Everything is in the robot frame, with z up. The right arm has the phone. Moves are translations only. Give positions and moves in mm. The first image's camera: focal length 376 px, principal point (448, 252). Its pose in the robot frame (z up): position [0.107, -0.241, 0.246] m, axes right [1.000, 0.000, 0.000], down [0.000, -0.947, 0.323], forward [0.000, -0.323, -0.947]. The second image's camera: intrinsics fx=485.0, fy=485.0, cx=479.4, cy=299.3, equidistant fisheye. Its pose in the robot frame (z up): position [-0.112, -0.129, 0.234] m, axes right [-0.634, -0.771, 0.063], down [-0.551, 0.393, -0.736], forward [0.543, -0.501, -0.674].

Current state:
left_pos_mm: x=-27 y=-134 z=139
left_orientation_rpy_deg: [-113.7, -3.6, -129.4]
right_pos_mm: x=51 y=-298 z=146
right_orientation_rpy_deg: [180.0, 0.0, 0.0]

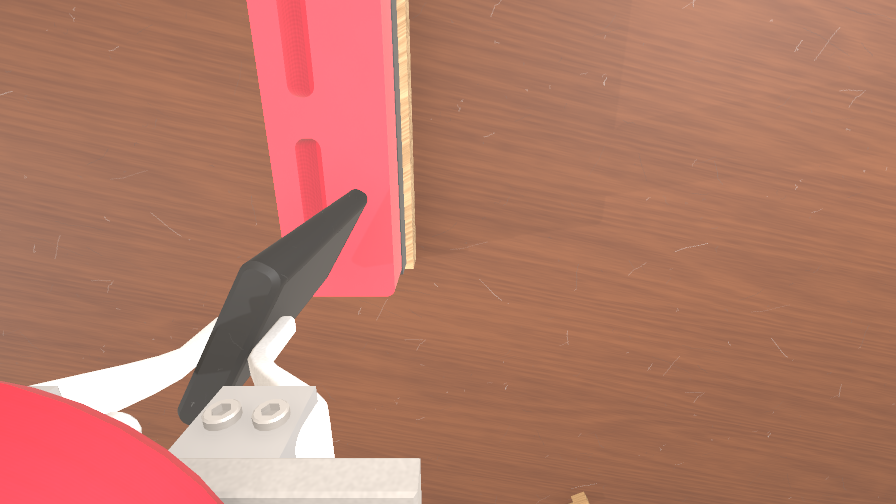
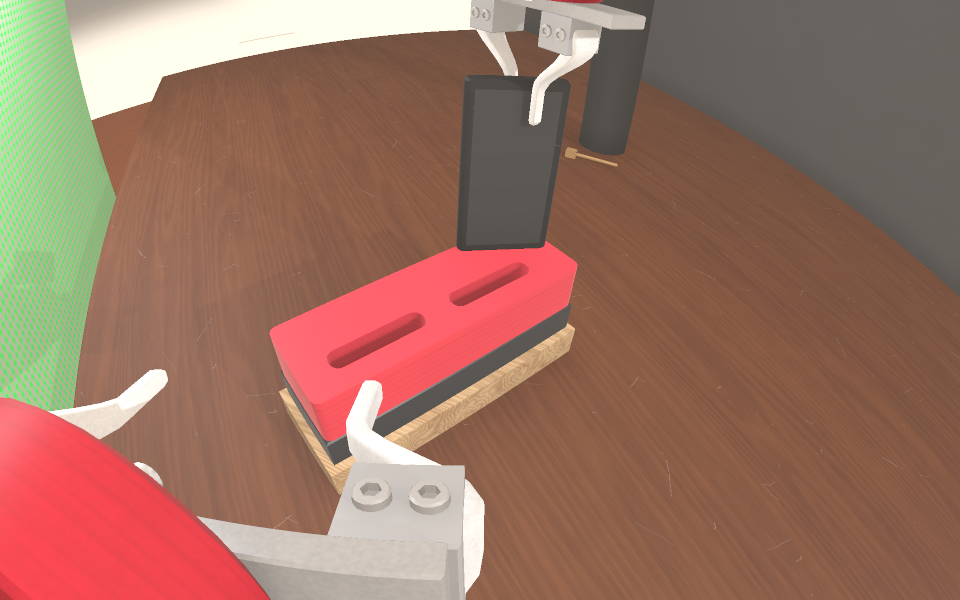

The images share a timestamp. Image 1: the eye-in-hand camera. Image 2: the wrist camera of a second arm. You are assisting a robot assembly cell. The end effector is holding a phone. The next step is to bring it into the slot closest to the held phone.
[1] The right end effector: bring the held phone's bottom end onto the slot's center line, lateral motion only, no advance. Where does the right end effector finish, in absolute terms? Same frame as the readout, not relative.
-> x=37 y=-279 z=146

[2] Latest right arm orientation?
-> [180.0, 0.0, 0.0]
